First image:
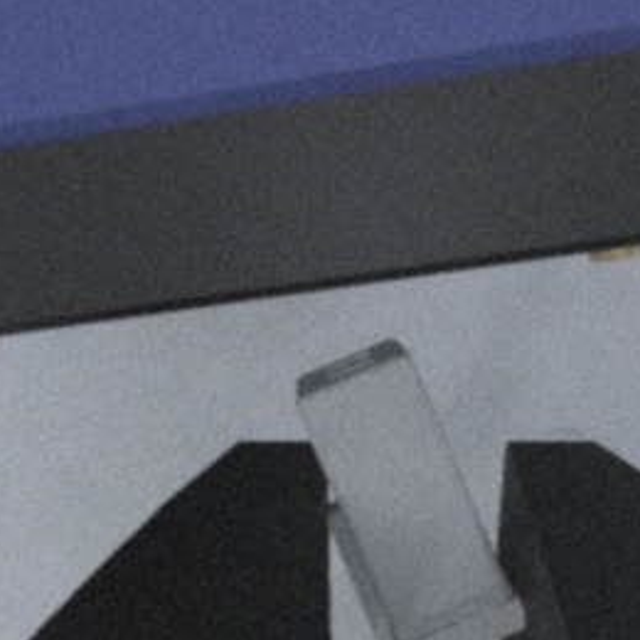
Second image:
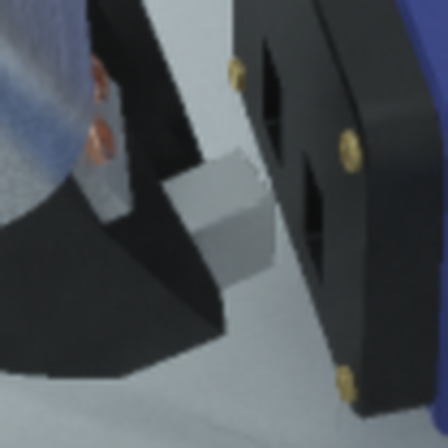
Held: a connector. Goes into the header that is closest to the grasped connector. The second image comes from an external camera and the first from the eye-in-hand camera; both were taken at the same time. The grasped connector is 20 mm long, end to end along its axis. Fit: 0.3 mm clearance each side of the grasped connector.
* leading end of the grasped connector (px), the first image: x=348, y=365
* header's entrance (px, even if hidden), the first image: x=386, y=276
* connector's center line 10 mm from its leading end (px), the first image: x=401, y=493
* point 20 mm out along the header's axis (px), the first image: x=425, y=552
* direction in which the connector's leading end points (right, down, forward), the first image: [-0.39, -0.92, -0.02]
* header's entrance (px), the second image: x=313, y=218
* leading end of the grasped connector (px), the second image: x=257, y=207
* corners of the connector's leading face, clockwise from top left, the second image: x=239, y=144, x=274, y=195, x=274, y=268, x=240, y=219
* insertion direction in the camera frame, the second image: [0.97, -0.20, 0.11]
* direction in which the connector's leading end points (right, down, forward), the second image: [0.88, -0.42, 0.21]
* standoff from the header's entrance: 6.0 mm
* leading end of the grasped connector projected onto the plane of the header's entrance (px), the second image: x=305, y=198
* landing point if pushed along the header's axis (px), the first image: x=336, y=283
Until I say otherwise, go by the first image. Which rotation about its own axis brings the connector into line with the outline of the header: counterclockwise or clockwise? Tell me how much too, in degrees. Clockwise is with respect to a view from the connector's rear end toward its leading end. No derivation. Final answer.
6 deg counterclockwise
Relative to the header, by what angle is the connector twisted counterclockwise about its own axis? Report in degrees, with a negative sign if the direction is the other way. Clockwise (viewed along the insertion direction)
-6
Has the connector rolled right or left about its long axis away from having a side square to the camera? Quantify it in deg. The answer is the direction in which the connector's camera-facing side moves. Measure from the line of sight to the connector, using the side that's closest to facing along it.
0 deg
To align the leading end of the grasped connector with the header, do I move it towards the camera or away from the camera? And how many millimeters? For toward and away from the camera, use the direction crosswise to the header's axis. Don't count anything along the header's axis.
0.5 mm towards
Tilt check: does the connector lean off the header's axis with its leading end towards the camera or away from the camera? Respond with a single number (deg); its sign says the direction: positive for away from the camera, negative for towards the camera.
-2
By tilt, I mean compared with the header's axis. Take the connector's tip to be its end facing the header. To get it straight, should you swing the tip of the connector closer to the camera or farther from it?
farther
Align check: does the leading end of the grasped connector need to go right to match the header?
yes
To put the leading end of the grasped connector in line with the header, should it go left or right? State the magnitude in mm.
3.6 mm right
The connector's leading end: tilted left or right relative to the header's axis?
left
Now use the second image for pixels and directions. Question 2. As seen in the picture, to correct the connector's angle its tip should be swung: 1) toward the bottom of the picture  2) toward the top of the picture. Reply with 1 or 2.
1
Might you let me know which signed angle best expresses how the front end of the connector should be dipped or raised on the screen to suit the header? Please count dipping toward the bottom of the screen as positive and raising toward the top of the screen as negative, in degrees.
+13°
